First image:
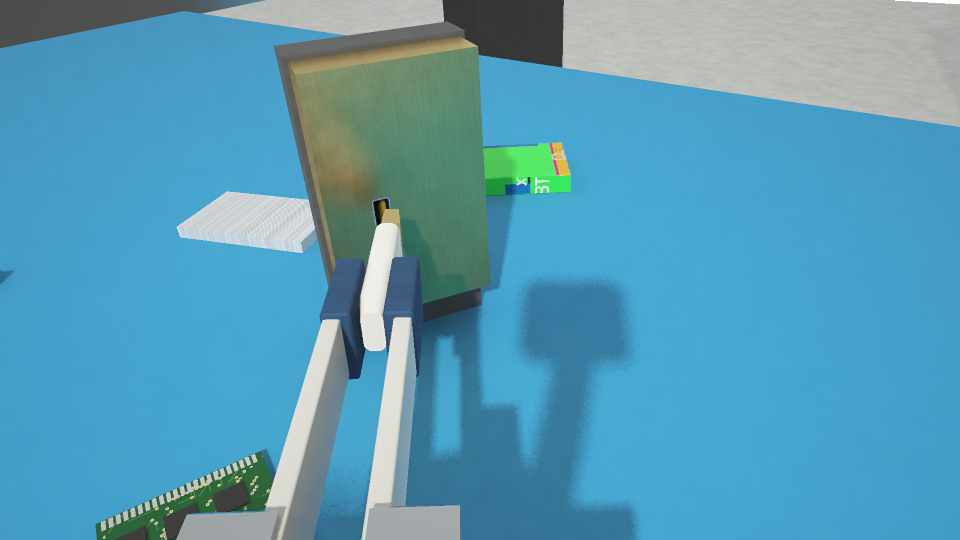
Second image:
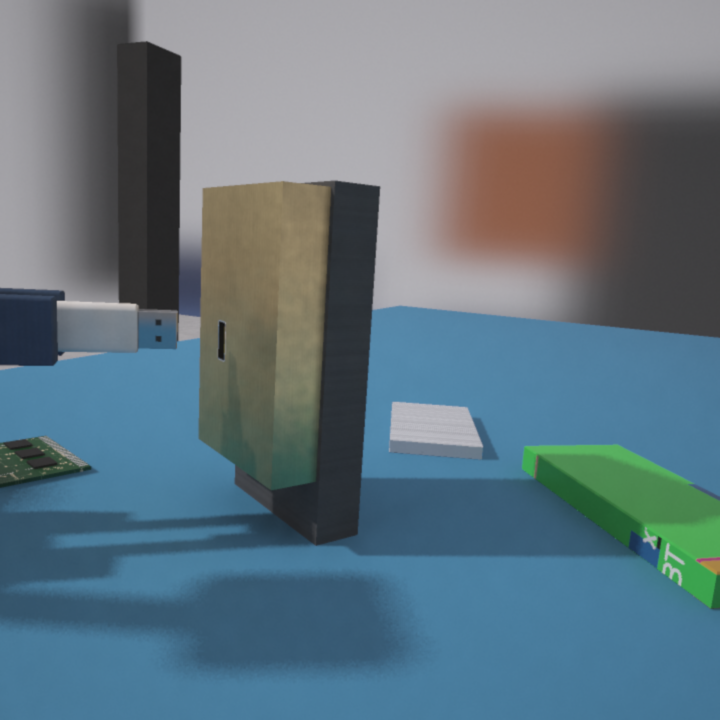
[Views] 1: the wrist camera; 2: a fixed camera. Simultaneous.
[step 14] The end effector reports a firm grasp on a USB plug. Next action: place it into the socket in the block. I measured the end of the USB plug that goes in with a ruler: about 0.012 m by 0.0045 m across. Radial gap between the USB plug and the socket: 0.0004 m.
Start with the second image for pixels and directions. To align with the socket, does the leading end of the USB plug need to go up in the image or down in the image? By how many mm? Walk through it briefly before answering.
Tip at (177, 329), socket at (221, 340)
Gap along the axis ≈ 15.4 mm
Pushed straight in, it lands at (221, 328)
Its miss has a component of 12.2 px up in the image
Scale that way ≈ 2.98 px/mm
Offset = 12.2 / 2.98 = 4.1 mm
So: down, 4.1 mm
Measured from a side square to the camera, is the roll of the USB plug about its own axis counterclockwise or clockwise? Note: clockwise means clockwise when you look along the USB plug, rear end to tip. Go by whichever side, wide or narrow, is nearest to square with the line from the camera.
clockwise
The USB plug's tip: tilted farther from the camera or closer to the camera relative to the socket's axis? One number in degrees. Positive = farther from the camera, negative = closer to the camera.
-20
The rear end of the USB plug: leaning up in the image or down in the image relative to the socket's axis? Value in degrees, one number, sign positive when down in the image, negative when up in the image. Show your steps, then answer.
Tip at (177, 329)
30 mm back along its center line: (76, 326)
If it were straight, that would be at (78, 332)
The difference has a component of 6.3 px up in the image
At about 3.32 px/mm, that's 6.3 / 3.32 = 1.9 mm
Its rear end leans asin(1.9 / 30) = 4° that way, so its tip points down in the image
So: -4
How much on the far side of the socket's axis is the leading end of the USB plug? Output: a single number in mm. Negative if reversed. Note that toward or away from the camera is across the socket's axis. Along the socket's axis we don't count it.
-0.4
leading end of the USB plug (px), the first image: (393, 225)
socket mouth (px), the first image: (383, 216)
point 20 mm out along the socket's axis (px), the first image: (399, 243)
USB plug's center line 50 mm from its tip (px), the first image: (375, 322)
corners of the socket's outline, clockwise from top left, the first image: (372, 201), (388, 197), (393, 231), (378, 234)
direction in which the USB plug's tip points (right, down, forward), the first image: [-0.03, -0.54, 0.84]
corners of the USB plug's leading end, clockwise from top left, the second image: (177, 310), (177, 346), (176, 349), (177, 312)
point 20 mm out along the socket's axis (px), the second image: (163, 343)
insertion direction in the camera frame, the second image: [0.81, -0.06, 0.58]
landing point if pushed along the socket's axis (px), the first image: (380, 205)
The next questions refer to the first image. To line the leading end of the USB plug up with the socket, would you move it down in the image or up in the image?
down
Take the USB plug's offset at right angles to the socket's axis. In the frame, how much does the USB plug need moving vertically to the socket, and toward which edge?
4.1 mm, toward the bottom edge
